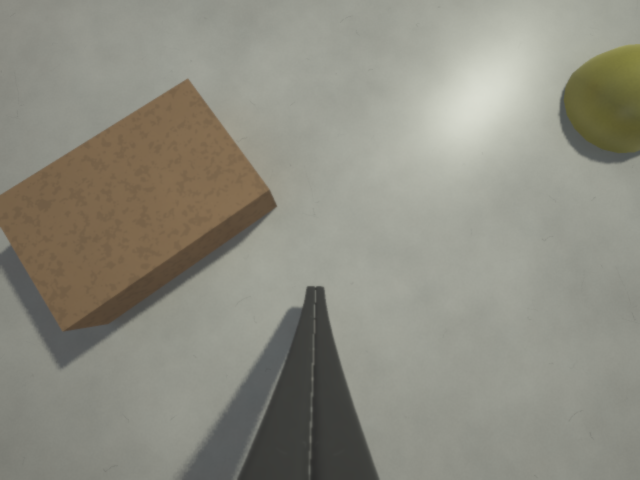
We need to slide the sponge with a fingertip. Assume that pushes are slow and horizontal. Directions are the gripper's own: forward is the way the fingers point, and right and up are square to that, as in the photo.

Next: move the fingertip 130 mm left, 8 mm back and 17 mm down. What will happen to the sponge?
It slides, and turns clockwise by about 10° (seen from above).
